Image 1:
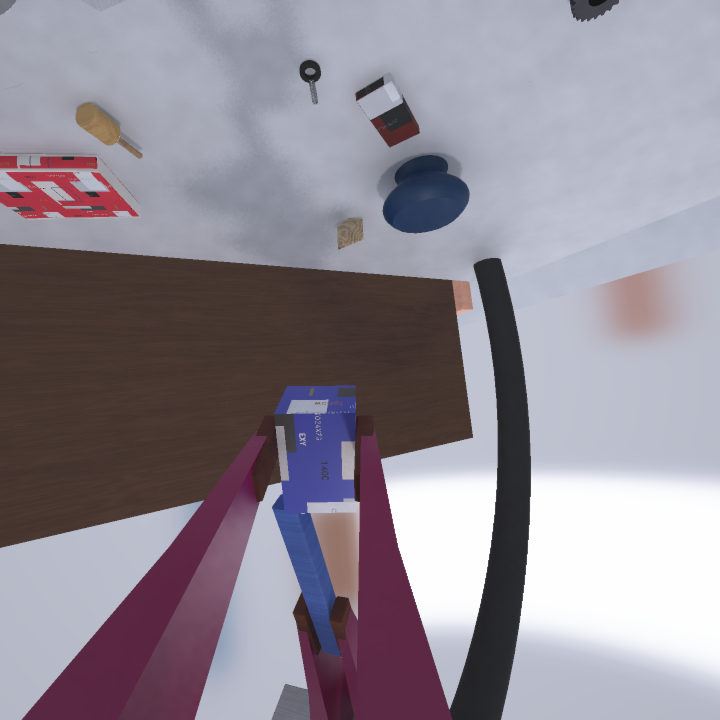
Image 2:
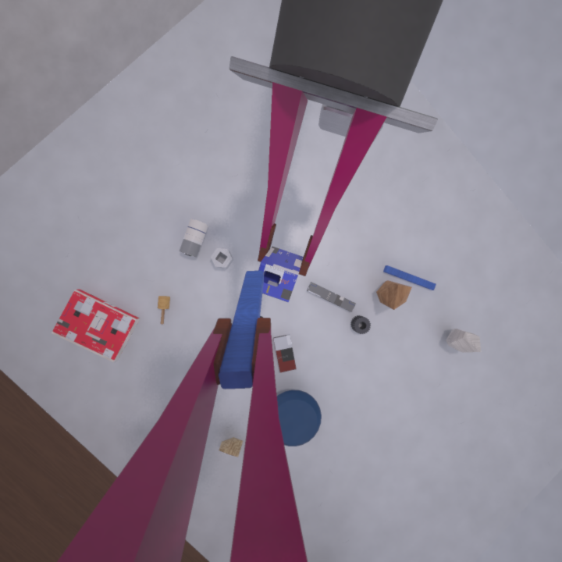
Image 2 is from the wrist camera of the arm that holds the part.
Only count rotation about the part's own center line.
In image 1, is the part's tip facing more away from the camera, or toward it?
Toward
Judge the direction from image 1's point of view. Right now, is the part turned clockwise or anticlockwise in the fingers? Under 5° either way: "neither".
neither
